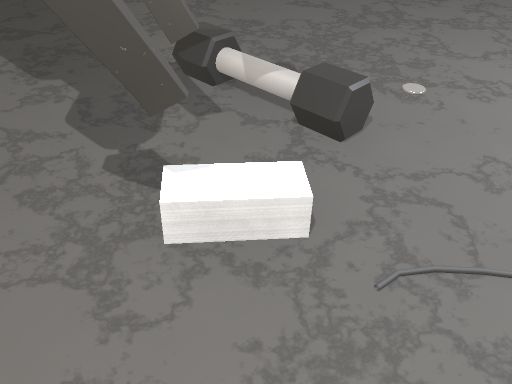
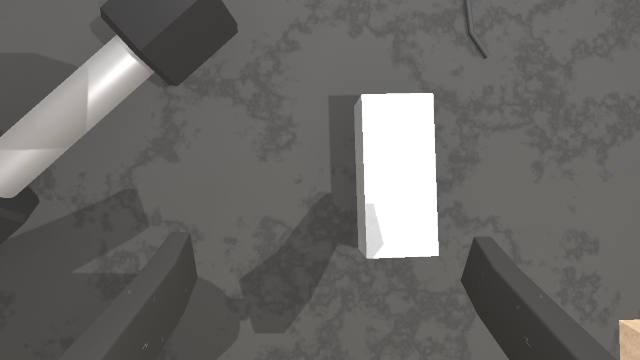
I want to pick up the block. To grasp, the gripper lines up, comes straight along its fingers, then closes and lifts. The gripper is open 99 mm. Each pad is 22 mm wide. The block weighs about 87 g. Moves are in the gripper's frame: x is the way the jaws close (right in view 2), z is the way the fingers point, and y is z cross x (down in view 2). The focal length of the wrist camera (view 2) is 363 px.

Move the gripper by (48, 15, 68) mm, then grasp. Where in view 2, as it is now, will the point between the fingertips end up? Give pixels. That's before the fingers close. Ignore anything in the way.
(411, 196)

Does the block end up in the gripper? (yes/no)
yes
